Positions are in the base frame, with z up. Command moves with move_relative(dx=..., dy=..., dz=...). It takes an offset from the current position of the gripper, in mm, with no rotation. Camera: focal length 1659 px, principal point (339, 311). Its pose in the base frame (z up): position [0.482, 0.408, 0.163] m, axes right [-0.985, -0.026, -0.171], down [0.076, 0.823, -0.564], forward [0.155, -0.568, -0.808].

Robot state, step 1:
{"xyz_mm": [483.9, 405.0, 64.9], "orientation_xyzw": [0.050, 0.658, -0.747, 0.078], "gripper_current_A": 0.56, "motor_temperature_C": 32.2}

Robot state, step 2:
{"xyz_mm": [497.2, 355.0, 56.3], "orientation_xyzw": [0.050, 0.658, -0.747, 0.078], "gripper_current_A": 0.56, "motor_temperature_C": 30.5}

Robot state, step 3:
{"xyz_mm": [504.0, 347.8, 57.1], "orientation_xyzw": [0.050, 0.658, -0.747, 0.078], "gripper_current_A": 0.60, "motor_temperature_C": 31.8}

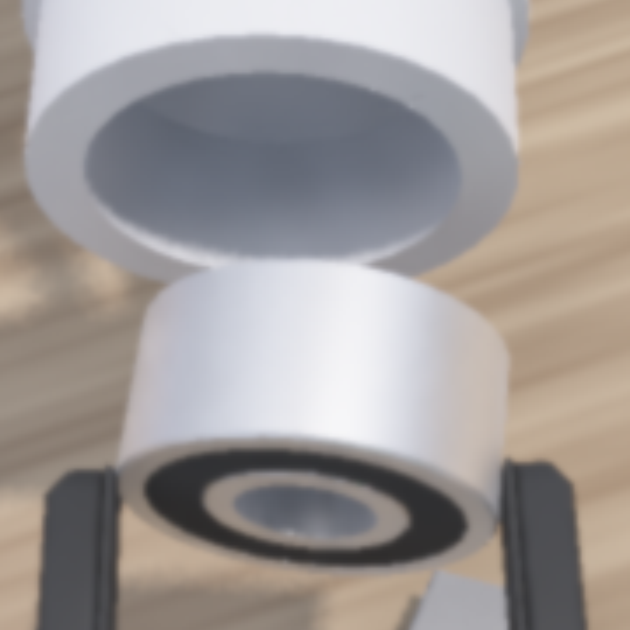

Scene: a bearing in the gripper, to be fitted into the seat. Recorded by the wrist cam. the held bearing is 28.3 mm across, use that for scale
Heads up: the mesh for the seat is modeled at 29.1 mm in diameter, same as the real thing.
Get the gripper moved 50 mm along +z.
move_relative(dx=0.0, dy=0.0, dz=50.0)
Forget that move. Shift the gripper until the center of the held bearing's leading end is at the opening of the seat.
move_relative(dx=3.0, dy=-10.6, dz=8.0)
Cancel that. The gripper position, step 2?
[497.2, 355.0, 56.3]
